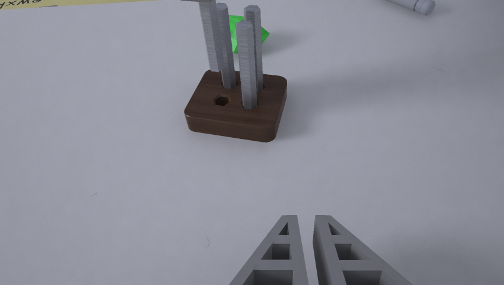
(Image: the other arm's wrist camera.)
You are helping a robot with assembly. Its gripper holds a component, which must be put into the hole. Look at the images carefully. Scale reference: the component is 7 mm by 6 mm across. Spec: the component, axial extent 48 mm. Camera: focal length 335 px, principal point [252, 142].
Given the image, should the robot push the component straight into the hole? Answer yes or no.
Yes. It's lined up and straight, so guide it straight in.
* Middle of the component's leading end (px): [217, 68]
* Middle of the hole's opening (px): [221, 99]
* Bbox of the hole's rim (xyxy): [214, 95, 229, 104]
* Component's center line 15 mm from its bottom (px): [212, 37]
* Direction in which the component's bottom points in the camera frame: [0.05, 0.66, 0.75]
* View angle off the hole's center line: 49.5 degrees
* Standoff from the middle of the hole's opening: 18.0 mm
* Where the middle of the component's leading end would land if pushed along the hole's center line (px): [221, 99]
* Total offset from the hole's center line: 0.0 mm
